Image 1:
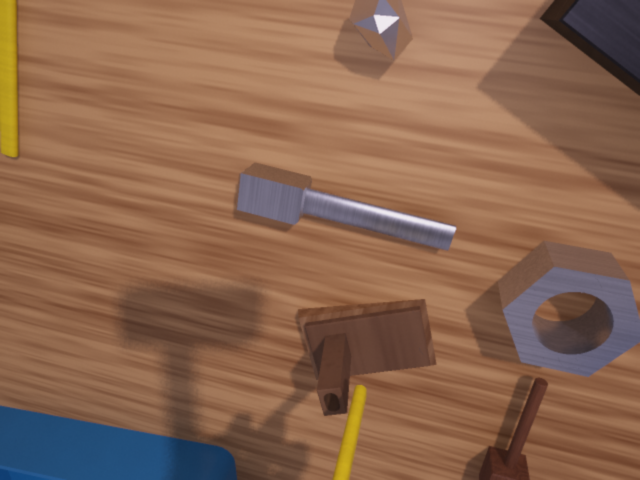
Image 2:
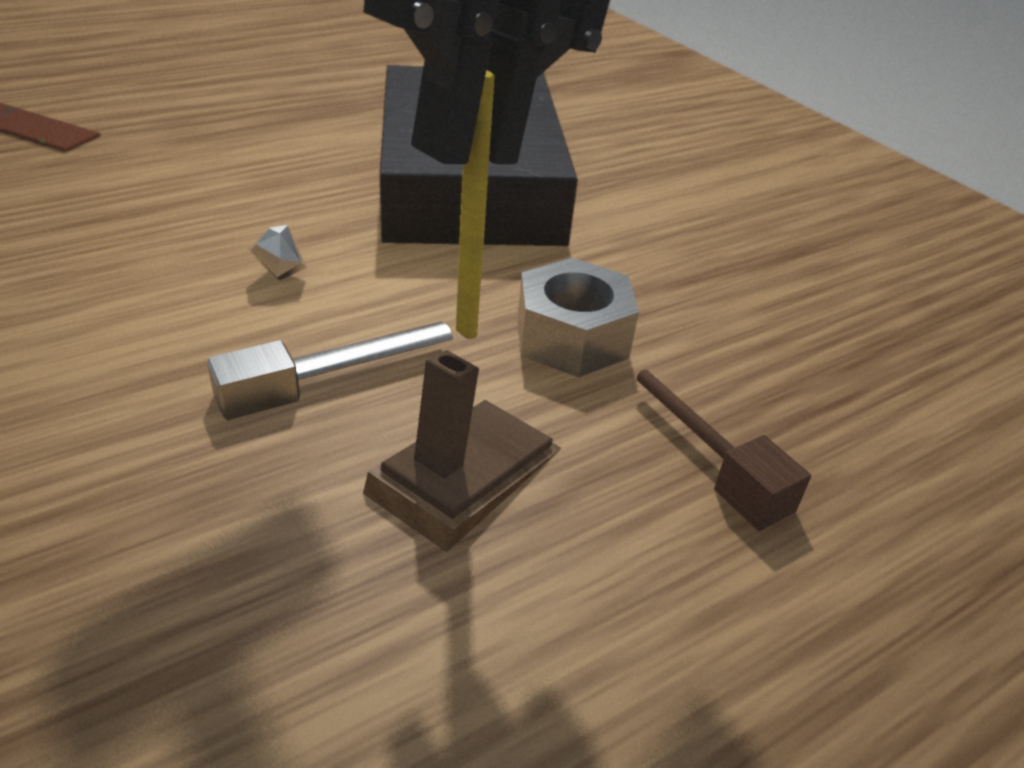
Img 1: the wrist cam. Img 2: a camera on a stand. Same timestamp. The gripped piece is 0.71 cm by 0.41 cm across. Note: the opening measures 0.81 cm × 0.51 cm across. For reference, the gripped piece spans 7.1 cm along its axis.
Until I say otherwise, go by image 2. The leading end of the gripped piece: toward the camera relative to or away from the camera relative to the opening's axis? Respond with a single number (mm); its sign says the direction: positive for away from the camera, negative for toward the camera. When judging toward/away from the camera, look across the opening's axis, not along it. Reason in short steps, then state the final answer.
Image 2: leading end at (466, 332), opening at (452, 363)
Image 1: leading end at (360, 392), opening at (331, 402)
Let g be the gap along the axis, d the offset away from image 2's camera, and s the offset to the right in image 2
s ≈ 2.4 mm
In image 2 it looks 8.8 mm out along the axis: 0.84 g + 0.54 d = 8.8
In image 1 it looks -4.4 mm out along the axis: 0.66 g - 0.61 d + 0.45 s = -4.4
Solving: g = 2.8 mm, d = 12.0 mm
Answer: 12.0
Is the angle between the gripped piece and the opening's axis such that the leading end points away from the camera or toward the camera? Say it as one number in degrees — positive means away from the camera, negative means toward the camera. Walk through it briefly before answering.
If it were straight, the gripped piece would be seen about 60° from end-on
It's seen about 54° from end-on
Its rear end leans 60 - 54 = 6° toward the camera, so its leading end points away from the camera
Answer: 6
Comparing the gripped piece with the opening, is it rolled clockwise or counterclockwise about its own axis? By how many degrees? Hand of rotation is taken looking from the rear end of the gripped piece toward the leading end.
Clockwise, 13 degrees
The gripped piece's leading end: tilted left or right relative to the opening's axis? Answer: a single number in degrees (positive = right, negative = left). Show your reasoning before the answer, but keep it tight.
Leading end at (466, 332)
50 mm back along its center line: (475, 161)
If it were straight, that would be at (492, 154)
The difference has a component of 15.8 px left
At about 4.22 px/mm, that's 15.8 / 4.22 = 3.7 mm
Its rear end leans asin(3.7 / 50) = 4° that way, so its leading end points right
Answer: 4
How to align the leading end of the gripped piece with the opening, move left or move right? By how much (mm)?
Left, 2.4 mm
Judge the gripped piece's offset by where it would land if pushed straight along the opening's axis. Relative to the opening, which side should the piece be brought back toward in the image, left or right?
Left
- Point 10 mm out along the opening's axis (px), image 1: (329, 423)
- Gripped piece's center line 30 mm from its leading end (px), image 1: (344, 465)
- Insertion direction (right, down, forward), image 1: [0.10, -0.39, 0.92]
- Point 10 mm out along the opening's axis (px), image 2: (457, 330)
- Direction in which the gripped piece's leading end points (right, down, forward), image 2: [-0.08, 0.77, 0.64]
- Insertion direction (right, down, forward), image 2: [-0.16, 0.82, 0.55]
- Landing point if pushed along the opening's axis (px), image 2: (465, 341)
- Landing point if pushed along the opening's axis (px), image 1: (360, 387)
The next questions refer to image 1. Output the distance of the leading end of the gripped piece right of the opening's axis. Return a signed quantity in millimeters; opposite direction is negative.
9.4
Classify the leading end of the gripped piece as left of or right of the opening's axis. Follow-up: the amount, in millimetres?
Right, 9.4 mm
